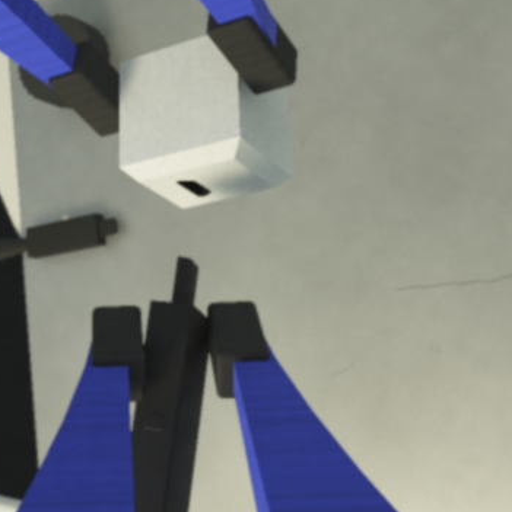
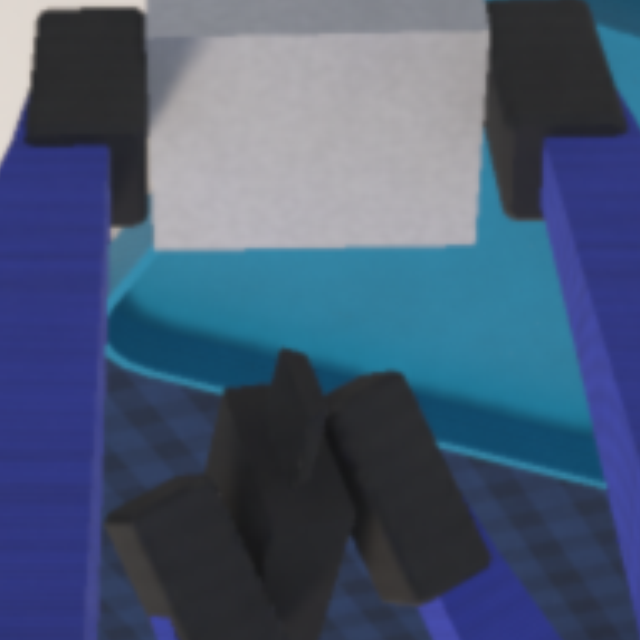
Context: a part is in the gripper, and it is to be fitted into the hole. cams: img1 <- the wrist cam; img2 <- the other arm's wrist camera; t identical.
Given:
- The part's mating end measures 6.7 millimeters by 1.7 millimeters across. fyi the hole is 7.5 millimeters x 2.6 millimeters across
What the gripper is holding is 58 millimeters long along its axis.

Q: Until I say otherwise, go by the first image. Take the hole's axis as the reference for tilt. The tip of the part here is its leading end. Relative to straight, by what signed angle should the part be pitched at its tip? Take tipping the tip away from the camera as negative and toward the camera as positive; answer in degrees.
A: -4°
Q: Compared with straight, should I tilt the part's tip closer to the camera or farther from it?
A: Farther from the camera.
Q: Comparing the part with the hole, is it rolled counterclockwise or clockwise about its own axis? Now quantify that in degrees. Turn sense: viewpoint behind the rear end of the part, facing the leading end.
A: Clockwise, 15°
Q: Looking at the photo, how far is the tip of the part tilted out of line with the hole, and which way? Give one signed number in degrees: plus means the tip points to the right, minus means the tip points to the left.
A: 9°
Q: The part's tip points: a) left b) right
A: b
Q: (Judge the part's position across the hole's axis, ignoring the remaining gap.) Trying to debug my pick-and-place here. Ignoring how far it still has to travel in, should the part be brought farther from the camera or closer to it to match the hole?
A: Farther
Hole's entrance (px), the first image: [195, 188]
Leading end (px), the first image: [189, 262]
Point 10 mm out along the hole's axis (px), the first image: [196, 250]
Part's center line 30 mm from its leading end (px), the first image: [160, 476]
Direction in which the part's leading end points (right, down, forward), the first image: [0.15, -0.95, 0.26]
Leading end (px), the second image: [306, 381]
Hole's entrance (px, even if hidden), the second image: [274, 174]
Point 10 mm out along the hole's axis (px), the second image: [274, 279]
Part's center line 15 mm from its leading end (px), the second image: [269, 523]
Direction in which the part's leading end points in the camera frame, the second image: [0.12, -0.79, -0.60]
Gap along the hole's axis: 13.8 mm
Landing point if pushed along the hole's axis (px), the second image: [308, 236]
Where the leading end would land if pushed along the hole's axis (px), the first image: [187, 173]
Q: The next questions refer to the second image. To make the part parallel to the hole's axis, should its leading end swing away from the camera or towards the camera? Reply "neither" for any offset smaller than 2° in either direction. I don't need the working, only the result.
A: neither
